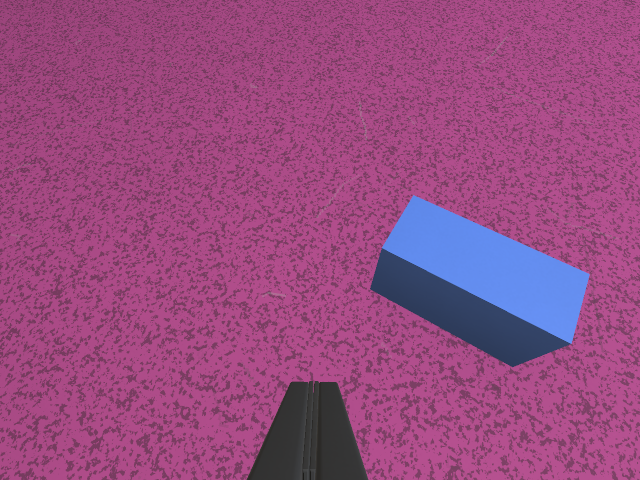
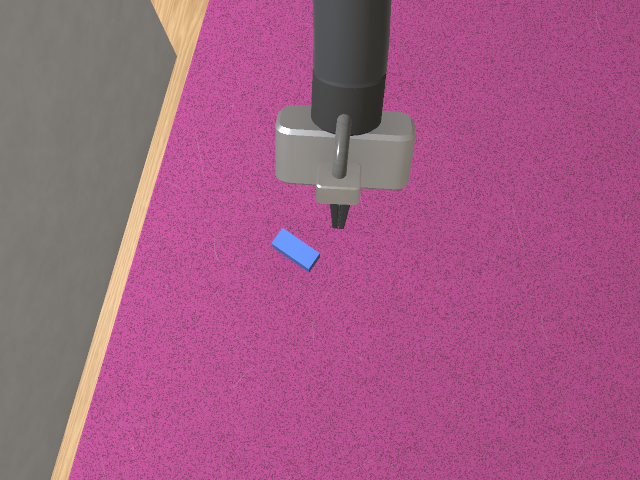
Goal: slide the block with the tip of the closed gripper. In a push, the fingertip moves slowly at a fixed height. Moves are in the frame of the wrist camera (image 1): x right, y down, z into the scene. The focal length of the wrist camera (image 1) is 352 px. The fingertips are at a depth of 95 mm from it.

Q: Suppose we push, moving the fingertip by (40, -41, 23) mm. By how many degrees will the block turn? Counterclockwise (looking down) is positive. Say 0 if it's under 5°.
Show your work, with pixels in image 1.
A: The push goes from (314, 400) to (434, 247).
In image 1, it goes mostly up.
The center of mass is at (463, 282). Projected to the push's height, it's at (456, 290).
The push's line passes left of the center of mass.
Pushing up, left of the center of mass, turns it clockwise.
Answer: -52

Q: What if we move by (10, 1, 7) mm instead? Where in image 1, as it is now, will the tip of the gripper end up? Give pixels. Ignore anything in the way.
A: (350, 394)
